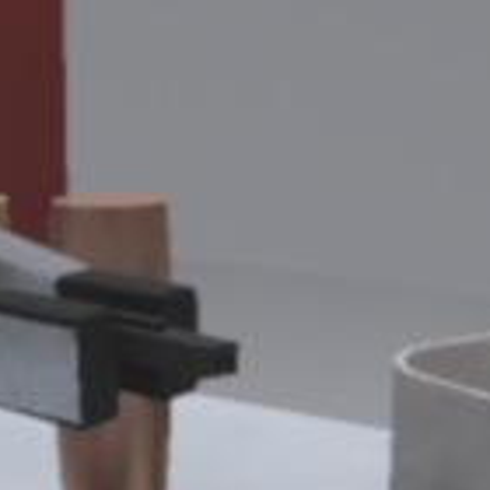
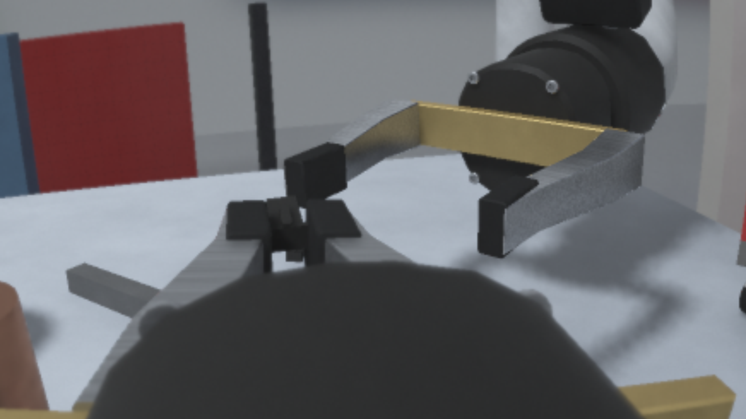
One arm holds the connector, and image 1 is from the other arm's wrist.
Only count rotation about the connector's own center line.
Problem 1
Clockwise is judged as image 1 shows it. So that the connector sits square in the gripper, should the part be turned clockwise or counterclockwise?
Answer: Counterclockwise
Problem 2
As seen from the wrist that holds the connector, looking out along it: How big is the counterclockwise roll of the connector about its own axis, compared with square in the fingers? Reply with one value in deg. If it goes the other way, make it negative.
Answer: 6
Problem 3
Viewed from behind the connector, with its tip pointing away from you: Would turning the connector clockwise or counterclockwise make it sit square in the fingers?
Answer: Clockwise
